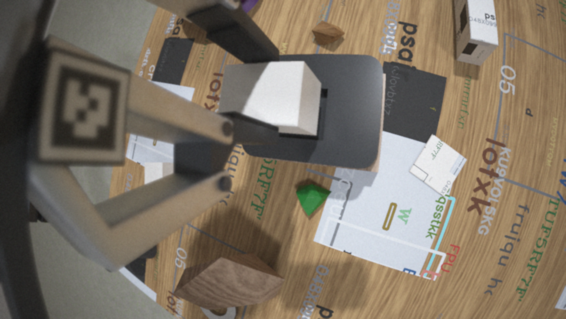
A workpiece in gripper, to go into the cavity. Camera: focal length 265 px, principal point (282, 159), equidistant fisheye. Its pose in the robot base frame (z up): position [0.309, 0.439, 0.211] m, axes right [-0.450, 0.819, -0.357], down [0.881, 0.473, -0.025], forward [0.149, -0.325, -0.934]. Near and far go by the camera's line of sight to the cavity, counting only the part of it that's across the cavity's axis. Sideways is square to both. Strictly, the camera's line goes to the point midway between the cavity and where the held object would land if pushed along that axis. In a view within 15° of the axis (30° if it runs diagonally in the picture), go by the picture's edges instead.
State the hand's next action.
It's lined up and straight, so guide it straight in.
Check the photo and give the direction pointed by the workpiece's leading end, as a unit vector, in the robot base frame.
[0.00, 0.00, -1.00]
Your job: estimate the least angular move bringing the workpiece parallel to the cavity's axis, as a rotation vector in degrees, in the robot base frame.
[0, 0, 0]
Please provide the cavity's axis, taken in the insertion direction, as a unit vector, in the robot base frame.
[0.00, 0.00, -1.00]
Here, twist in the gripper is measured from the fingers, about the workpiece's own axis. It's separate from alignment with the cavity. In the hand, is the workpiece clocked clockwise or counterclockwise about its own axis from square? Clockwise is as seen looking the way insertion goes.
Clockwise
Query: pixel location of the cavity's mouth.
(290, 112)
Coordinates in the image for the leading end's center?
(284, 107)
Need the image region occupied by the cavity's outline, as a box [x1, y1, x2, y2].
[256, 87, 328, 140]
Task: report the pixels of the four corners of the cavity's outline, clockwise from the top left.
(262, 87), (328, 88), (323, 140), (256, 135)
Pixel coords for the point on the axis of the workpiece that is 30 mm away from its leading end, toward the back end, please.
(260, 93)
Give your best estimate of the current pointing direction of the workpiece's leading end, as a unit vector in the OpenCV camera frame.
[0.35, 0.02, 0.93]
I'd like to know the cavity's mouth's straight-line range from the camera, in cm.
15.6 cm
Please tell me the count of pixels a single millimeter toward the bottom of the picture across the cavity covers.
1.7
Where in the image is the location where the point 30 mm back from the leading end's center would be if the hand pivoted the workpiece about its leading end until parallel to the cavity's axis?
(260, 93)
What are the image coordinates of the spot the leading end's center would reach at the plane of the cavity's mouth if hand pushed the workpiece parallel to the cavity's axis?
(291, 111)
